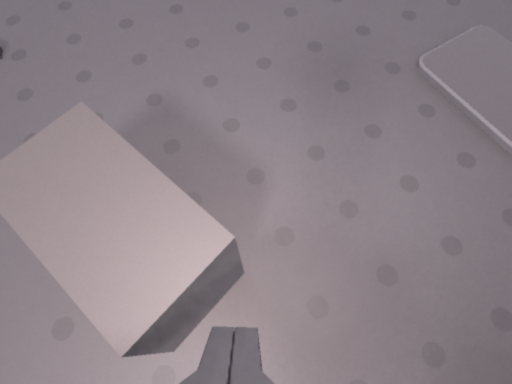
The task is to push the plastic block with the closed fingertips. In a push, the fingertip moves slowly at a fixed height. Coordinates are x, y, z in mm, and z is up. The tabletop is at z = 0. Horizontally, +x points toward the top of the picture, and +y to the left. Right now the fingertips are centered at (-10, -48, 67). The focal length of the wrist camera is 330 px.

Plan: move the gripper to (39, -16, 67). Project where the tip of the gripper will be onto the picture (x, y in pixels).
(163, 220)

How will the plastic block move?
It slides, and turns counterclockwise by about 15° (seen from above).
